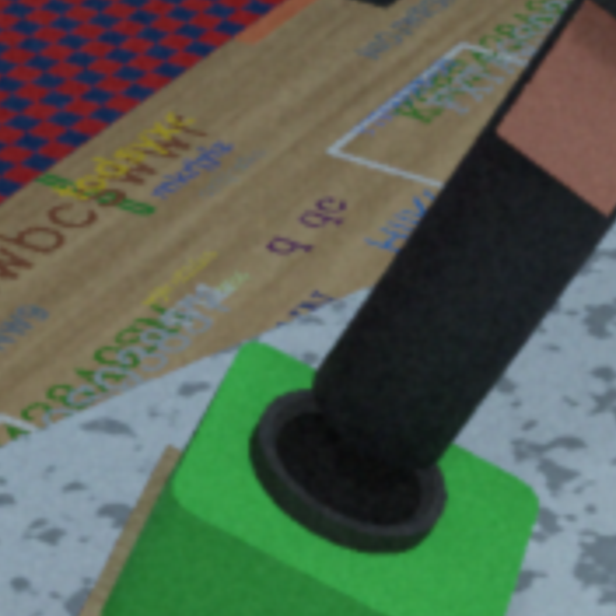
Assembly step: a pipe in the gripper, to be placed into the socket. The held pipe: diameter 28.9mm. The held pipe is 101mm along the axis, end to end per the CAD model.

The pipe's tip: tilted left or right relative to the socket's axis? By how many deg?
3.7° left
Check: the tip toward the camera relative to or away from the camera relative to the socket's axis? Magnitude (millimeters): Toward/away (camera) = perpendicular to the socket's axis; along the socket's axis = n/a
14.8 mm away
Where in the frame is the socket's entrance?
x=354, y=460
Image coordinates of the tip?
x=380, y=411
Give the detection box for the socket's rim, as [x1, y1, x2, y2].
[281, 404, 425, 518]
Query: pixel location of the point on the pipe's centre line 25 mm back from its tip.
x=445, y=320
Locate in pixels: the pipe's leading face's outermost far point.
x=402, y=375
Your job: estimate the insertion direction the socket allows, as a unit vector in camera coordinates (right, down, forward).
[-0.47, 0.70, 0.54]
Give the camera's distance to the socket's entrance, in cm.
57.1 cm
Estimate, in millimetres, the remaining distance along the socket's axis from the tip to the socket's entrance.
2.2 mm
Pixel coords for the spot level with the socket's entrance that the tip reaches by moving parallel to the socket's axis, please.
x=375, y=419
